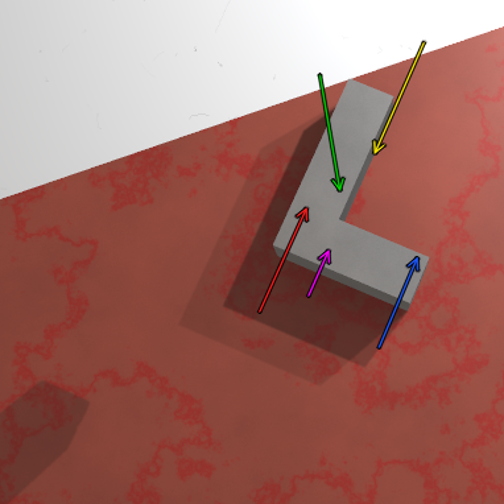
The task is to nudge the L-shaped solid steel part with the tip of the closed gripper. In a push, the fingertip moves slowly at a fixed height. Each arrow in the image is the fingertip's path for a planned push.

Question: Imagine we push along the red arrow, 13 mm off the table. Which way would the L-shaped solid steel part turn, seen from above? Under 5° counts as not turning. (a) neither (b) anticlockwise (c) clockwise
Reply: c

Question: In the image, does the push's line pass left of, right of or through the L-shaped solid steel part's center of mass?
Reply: Left of it

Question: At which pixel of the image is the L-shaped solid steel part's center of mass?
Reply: (348, 206)

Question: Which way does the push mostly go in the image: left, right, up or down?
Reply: up

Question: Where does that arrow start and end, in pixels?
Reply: From (259, 312) to (306, 208)
